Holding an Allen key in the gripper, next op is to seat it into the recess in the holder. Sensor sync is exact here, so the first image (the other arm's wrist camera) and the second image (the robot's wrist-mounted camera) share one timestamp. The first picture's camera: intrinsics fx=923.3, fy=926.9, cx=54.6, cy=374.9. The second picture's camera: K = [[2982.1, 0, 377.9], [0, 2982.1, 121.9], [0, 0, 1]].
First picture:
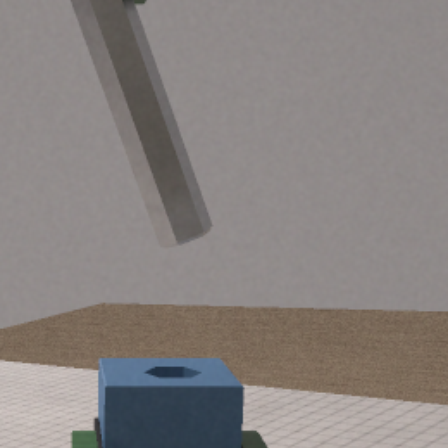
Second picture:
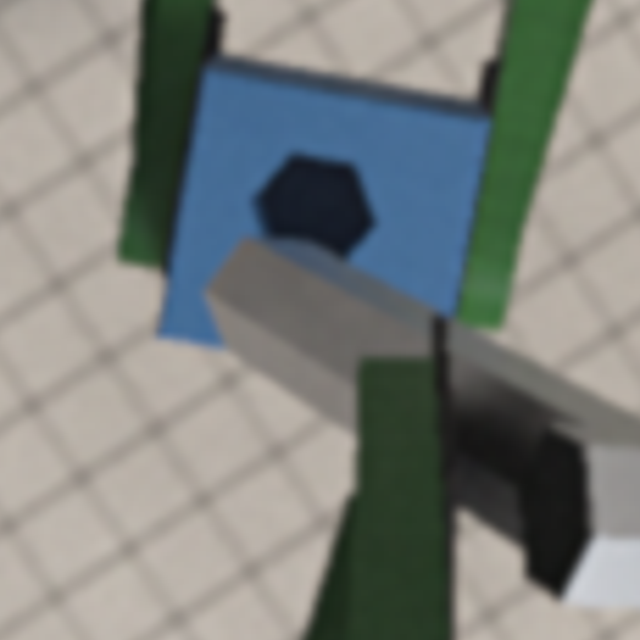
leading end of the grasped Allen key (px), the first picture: [187, 239]
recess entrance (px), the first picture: [172, 372]
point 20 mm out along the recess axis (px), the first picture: [176, 241]
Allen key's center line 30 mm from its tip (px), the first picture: [118, 46]
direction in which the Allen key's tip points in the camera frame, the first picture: [0.37, 0.91, 0.20]
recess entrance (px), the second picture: [313, 212]
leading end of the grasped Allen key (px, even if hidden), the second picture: [264, 294]
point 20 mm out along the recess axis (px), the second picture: [308, 244]
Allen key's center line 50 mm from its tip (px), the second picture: [606, 499]
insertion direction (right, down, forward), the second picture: [0.00, -0.07, 1.00]
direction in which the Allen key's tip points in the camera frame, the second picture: [-0.36, -0.14, 0.92]
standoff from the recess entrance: 20 mm
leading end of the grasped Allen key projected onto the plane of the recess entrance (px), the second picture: [274, 258]
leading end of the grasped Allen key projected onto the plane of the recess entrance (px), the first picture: [183, 367]
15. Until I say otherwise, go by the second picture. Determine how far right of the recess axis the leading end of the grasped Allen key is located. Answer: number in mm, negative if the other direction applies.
-3
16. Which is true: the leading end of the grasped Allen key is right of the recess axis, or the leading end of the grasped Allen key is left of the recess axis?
left
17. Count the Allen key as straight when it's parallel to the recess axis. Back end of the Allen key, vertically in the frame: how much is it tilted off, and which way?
4°, down
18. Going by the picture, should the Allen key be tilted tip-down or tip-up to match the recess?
tip-down
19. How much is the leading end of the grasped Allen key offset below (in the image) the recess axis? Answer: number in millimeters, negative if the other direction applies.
3
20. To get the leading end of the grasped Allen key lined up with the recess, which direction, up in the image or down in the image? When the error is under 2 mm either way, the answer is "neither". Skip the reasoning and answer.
up
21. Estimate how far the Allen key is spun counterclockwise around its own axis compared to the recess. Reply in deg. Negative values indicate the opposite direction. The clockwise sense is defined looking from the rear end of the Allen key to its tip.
2
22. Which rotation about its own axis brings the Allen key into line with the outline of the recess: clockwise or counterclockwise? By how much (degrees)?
clockwise, 2°
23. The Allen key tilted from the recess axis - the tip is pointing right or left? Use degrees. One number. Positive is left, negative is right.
21
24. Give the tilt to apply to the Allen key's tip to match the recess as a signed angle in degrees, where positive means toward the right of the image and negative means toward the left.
+21°
